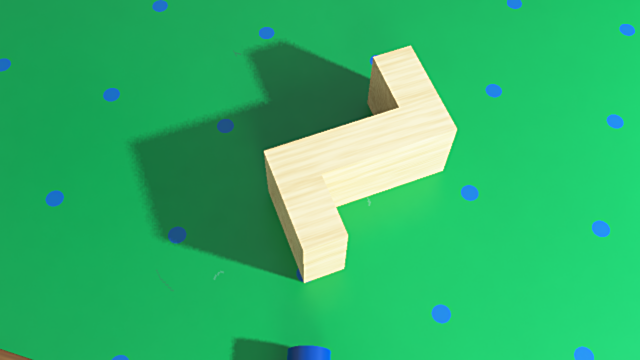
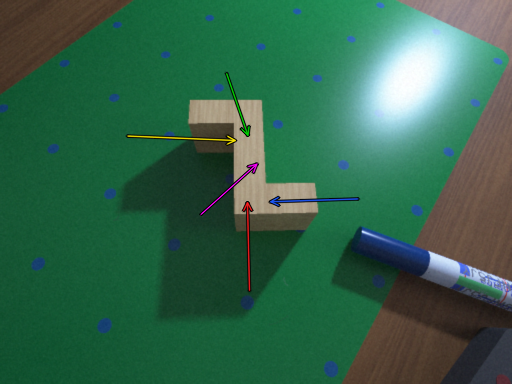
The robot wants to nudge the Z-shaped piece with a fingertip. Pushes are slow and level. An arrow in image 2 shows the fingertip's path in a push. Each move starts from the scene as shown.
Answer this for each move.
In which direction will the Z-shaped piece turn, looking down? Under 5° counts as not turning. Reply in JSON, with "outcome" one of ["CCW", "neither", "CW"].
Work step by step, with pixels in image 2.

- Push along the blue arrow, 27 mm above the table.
Center of mass: [248, 165]
Path: [358, 198] to [270, 201]
Looking along the push, its line passes 28 mm left of the center of mass.
Pushing on the left turns it clockwise.
Answer: {"outcome": "CW"}

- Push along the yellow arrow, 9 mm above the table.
Center of mass: [248, 165]
Path: [127, 136] to [235, 140]
Looking along the push, its line passes 24 mm left of the center of mass.
Pushing on the left turns it clockwise.
Answer: {"outcome": "CW"}
